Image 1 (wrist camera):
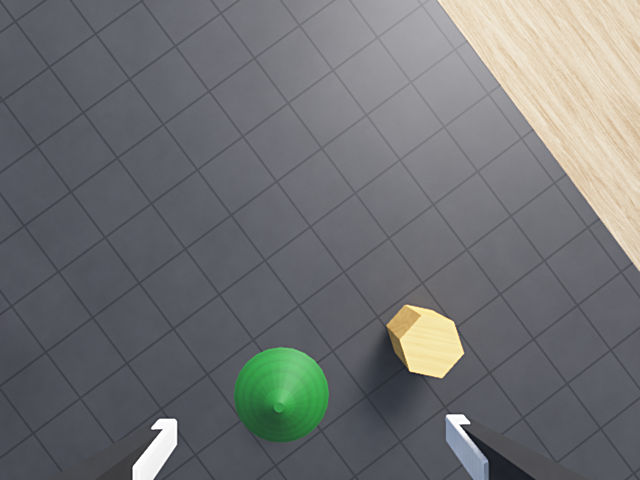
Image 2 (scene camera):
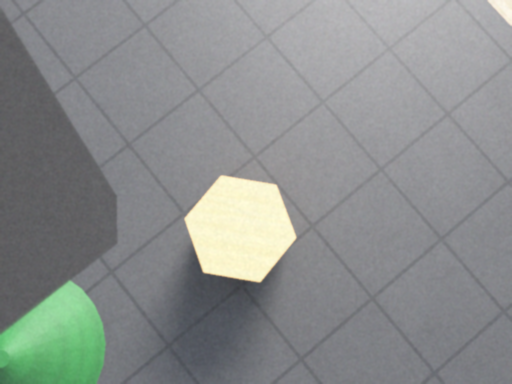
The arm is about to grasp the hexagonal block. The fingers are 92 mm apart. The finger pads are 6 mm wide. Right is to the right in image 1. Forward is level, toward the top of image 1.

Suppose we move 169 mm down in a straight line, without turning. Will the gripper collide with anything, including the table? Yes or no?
Yes
